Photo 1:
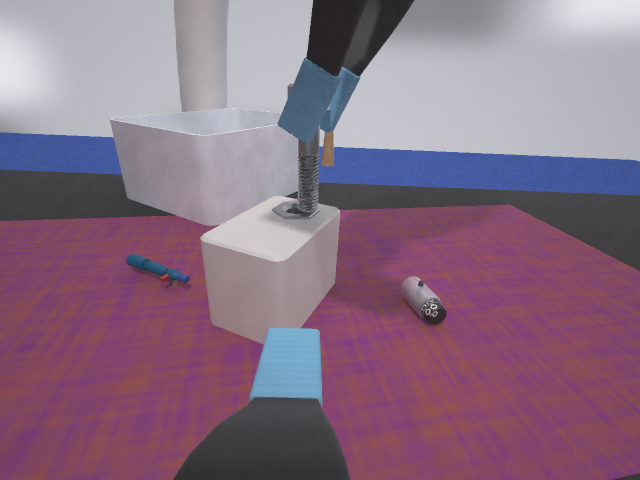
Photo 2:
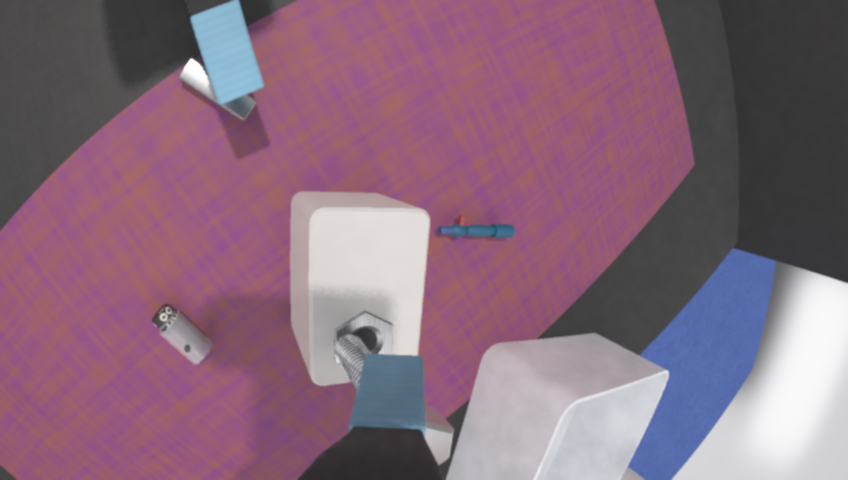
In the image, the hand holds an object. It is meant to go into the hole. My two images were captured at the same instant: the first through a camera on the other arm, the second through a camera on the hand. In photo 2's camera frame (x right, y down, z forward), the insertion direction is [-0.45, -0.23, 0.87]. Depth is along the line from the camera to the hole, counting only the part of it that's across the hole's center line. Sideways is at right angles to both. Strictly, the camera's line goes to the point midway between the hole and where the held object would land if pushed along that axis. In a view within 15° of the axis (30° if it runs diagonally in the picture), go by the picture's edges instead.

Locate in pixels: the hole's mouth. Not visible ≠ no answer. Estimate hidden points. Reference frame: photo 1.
(296, 208)
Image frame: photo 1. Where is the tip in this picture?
(307, 208)
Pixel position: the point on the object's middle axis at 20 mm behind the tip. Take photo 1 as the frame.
(308, 174)
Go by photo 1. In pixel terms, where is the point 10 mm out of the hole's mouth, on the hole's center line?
(296, 192)
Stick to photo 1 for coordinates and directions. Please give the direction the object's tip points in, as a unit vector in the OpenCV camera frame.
[-0.03, 0.89, 0.45]
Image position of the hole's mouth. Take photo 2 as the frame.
(364, 343)
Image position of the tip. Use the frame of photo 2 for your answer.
(347, 347)
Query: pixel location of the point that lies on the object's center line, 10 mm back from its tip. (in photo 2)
(355, 359)
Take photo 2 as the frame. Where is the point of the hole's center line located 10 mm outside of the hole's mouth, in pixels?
(373, 355)
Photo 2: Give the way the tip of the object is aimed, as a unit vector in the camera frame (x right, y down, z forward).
[-0.46, -0.21, 0.86]
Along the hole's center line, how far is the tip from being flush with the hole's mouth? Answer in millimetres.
2.0 mm
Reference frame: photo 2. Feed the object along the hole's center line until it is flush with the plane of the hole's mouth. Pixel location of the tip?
(346, 344)
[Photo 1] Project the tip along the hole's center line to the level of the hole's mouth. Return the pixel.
(307, 211)
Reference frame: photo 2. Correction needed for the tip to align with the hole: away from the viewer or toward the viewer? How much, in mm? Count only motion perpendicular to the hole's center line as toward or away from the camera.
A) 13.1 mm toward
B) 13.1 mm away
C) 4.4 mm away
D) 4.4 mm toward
C
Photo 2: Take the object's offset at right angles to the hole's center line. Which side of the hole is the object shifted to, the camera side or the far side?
The camera side, 4.4 mm.
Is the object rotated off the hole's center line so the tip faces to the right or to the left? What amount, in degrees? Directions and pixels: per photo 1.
Right, 1°
